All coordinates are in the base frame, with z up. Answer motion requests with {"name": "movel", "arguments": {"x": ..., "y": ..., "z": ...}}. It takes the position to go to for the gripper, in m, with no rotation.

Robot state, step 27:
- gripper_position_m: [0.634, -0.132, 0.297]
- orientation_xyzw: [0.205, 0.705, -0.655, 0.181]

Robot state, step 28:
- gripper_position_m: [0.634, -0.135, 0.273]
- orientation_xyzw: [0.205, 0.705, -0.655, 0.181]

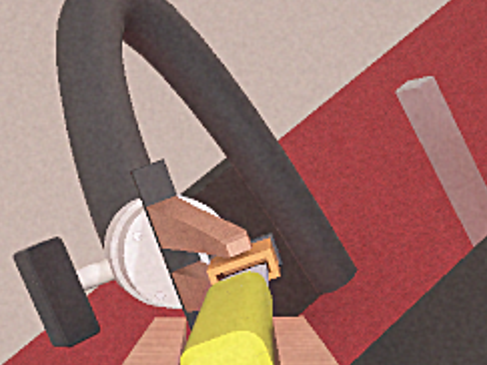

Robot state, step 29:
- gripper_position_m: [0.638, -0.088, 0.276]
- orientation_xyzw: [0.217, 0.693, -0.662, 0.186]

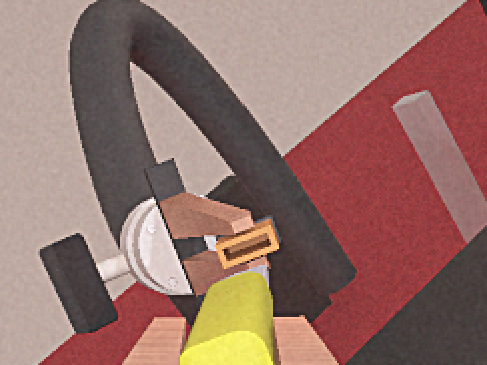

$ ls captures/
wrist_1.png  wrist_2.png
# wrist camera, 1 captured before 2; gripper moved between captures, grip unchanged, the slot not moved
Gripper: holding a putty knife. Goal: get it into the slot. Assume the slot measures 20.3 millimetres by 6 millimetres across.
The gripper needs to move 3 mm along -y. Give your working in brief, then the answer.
Now at [0.638, -0.088, 0.276]
Move by [0.000, -0.003, 0.000]
x: 0.638 + 0.000 = 0.638
y: -0.088 - 0.003 = -0.091
z: 0.276 + 0.000 = 0.276
Final answer: {"name": "movel", "arguments": {"x": 0.638, "y": -0.091, "z": 0.276}}

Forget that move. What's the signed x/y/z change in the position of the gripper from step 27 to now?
[0.004, 0.044, -0.021]
